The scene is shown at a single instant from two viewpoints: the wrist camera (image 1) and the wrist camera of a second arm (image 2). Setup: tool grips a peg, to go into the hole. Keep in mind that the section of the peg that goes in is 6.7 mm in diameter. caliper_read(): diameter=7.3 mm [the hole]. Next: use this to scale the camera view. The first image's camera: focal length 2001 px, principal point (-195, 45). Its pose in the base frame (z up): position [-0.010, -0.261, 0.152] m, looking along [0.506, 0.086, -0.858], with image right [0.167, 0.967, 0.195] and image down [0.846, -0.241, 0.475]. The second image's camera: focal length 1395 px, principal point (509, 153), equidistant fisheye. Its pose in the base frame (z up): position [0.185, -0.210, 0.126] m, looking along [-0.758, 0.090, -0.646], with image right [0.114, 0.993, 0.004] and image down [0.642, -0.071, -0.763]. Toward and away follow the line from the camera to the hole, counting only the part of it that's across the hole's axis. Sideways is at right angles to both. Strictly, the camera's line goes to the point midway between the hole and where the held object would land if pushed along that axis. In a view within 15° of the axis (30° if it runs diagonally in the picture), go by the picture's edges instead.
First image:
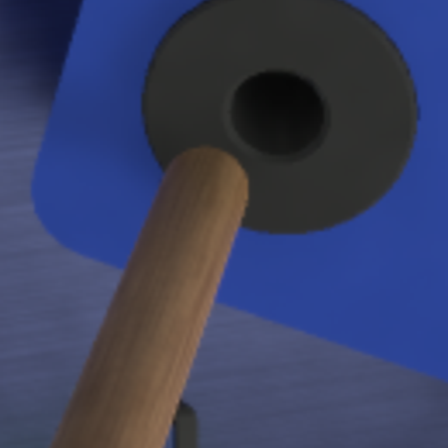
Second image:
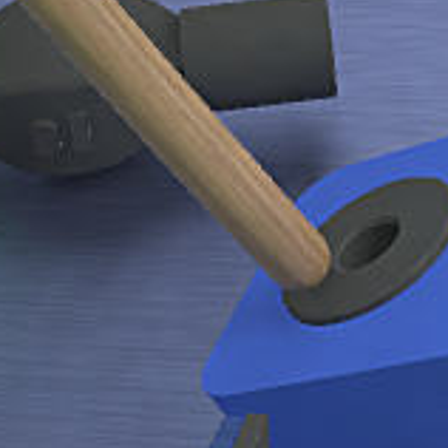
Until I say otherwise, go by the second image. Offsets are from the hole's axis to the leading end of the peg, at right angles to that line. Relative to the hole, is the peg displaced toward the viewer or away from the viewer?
Toward the viewer
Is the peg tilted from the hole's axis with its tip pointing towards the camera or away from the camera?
away
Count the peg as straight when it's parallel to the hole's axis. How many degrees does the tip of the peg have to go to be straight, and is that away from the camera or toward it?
2°, toward the camera
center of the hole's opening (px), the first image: (276, 116)
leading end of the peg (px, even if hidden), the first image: (212, 169)
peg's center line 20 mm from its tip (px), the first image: (161, 303)
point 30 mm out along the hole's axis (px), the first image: (229, 298)
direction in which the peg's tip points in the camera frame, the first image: [0.35, -0.43, 0.83]
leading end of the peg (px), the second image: (316, 279)
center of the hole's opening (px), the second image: (365, 243)
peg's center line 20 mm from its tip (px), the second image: (194, 144)
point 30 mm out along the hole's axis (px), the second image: (202, 15)
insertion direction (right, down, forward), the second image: [0.48, 0.75, 0.46]
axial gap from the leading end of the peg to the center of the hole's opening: 1.1 mm
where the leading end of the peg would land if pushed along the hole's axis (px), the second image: (322, 286)
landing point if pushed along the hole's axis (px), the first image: (214, 163)
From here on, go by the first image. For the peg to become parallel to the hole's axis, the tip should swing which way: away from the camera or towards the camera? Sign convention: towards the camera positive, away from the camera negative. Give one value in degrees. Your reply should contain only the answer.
-5
